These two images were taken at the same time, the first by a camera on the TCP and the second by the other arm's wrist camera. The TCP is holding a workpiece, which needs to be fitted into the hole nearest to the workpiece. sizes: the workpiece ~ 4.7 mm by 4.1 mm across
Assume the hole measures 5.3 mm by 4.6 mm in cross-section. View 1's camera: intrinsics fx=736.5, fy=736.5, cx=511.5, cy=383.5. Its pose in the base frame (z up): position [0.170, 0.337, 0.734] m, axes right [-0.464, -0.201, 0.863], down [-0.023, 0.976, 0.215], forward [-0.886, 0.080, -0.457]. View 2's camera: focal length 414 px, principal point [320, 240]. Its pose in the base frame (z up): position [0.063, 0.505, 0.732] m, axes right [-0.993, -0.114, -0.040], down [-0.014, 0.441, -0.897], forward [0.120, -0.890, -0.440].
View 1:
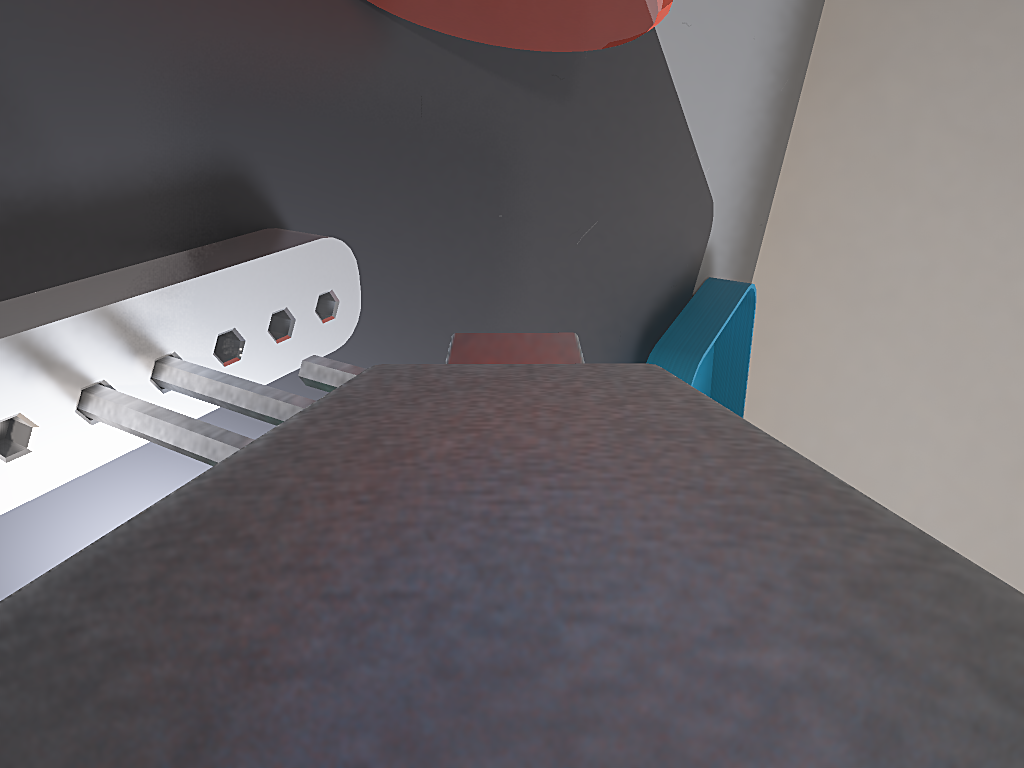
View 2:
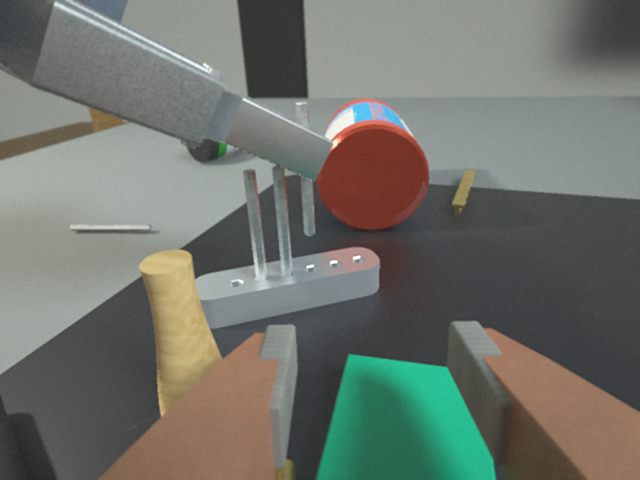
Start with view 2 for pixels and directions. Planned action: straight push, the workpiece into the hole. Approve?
Yes. It's lined up and straight, so slide it straight in.
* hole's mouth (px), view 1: [229, 347]
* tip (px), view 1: [308, 369]
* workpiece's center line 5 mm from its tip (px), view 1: [333, 376]
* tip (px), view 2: [309, 233]
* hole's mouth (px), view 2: [311, 268]
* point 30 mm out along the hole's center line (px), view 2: [308, 204]
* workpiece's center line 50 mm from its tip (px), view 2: [302, 110]
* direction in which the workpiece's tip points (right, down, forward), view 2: [0.04, 0.90, 0.44]
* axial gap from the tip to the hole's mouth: 16.9 mm
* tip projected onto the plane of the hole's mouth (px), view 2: [311, 268]
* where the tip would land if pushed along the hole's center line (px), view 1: [229, 347]
